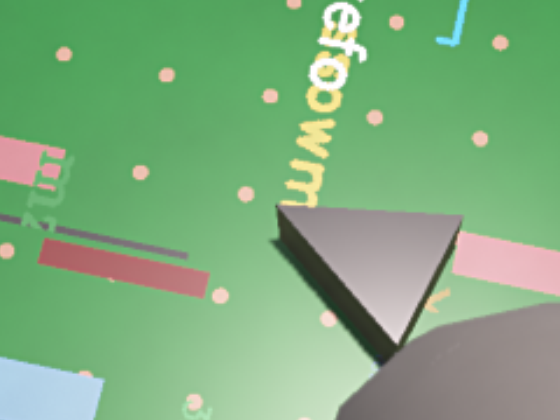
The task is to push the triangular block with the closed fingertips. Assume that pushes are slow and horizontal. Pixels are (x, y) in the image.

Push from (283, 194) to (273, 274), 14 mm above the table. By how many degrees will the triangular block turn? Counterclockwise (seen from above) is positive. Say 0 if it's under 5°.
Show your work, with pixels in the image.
In the image, it goes mostly down.
The center of mass is at (376, 269). Projected to the push's height, it's at (376, 275).
The push's line passes left of the center of mass.
Pushing down, left of the center of mass, turns it counterclockwise.
Answer: 38
